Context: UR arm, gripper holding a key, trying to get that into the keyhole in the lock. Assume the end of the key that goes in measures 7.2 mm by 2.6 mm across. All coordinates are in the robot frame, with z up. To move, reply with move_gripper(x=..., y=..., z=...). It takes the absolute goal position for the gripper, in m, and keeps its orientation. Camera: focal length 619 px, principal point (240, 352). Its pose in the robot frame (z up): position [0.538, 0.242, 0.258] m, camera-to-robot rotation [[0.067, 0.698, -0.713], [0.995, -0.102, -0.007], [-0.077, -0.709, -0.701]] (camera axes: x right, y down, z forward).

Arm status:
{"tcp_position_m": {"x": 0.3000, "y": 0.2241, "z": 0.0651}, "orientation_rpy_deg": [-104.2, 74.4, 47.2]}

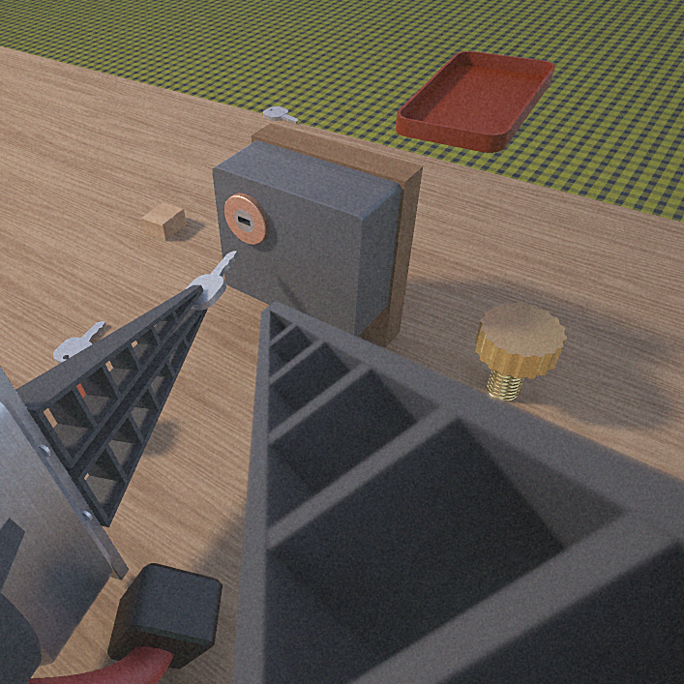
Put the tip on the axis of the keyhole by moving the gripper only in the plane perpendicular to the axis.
move_gripper(x=0.3001, y=0.2242, z=0.0798)
